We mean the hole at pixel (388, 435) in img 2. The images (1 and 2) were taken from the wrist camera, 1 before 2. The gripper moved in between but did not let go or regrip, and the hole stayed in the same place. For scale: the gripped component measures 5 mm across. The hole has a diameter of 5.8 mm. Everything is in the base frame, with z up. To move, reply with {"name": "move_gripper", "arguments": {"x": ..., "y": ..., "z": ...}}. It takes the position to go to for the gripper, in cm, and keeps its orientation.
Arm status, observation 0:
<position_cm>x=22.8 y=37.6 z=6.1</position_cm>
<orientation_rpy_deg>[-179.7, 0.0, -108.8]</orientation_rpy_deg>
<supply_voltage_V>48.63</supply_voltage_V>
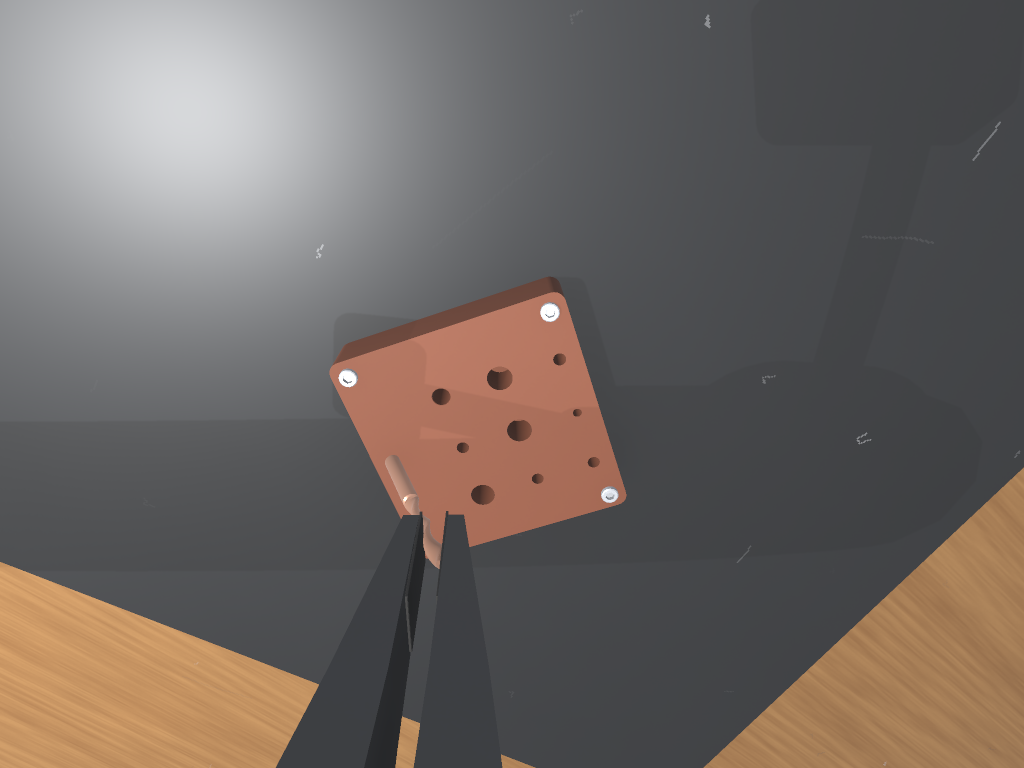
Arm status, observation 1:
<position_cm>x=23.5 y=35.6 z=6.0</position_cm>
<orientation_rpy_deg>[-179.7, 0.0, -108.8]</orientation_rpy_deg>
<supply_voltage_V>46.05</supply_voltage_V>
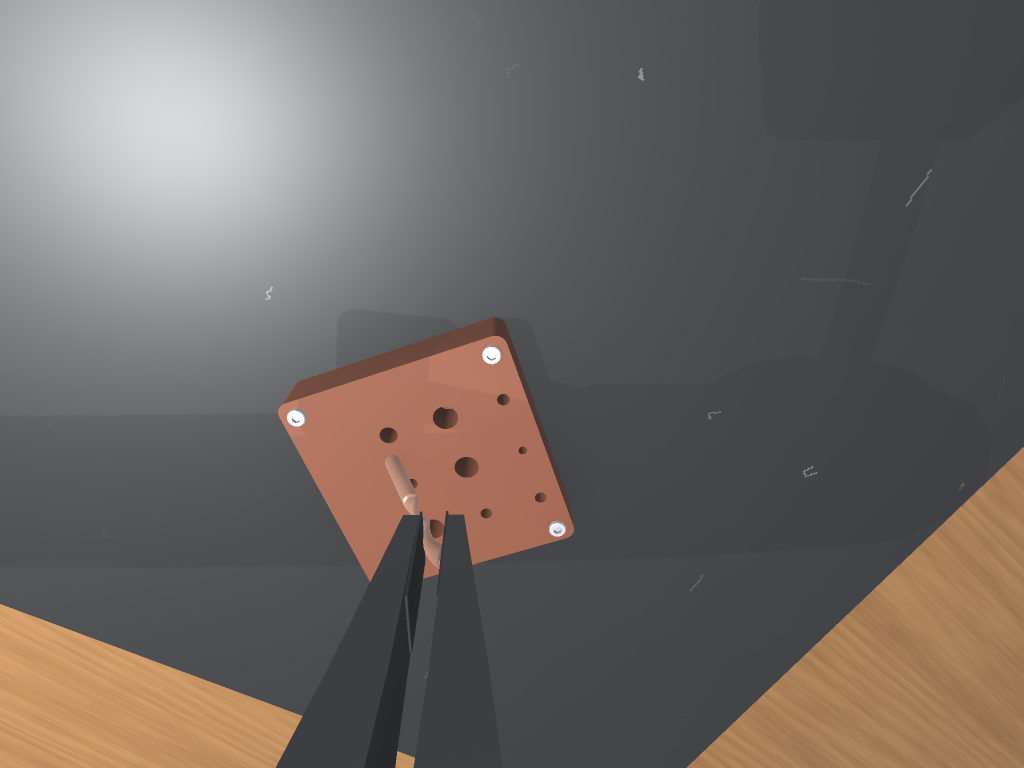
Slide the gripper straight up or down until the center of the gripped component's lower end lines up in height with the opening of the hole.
{"name": "move_gripper", "arguments": {"x": 23.5, "y": 35.6, "z": 5.9}}
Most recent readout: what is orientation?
[-179.7, 0.0, -108.8]
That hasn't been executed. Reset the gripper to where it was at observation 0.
{"name": "move_gripper", "arguments": {"x": 22.8, "y": 37.6, "z": 6.1}}
